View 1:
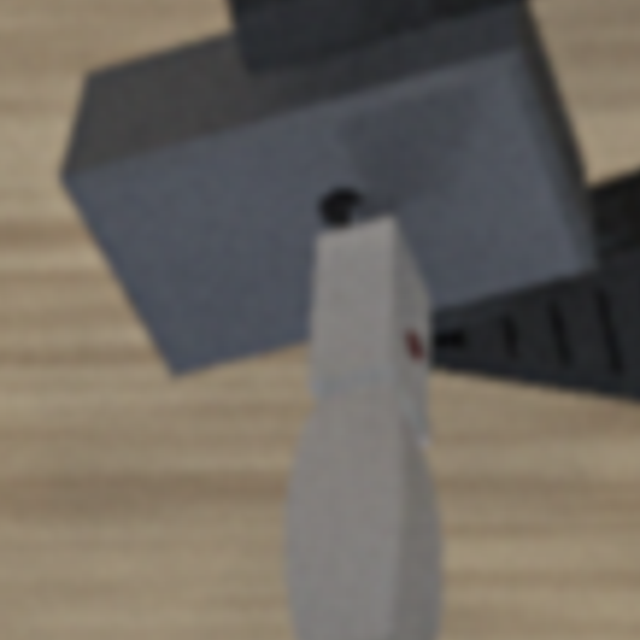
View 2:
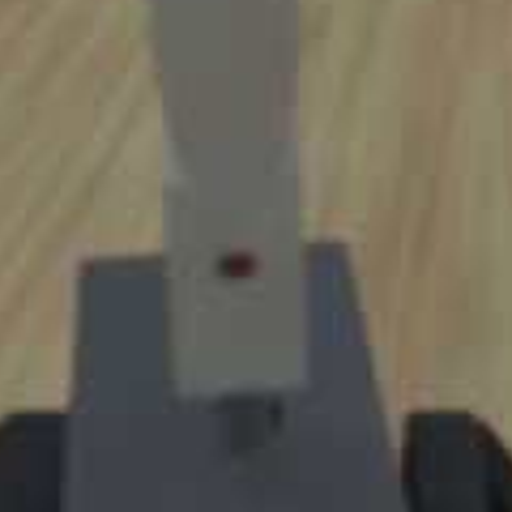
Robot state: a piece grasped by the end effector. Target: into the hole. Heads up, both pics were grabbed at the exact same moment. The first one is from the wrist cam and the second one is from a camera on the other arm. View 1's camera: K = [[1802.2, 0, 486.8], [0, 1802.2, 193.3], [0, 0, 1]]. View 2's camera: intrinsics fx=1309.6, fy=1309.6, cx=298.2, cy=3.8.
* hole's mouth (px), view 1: x=343, y=210
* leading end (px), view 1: x=376, y=212
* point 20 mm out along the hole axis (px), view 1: x=334, y=388
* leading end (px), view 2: x=243, y=437
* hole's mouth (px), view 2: x=254, y=413
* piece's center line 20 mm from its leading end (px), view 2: x=230, y=186
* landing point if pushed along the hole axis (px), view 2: x=243, y=439
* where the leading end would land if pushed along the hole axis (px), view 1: x=376, y=211
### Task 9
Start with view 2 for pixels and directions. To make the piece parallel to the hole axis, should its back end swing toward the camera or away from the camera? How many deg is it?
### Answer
0.0°
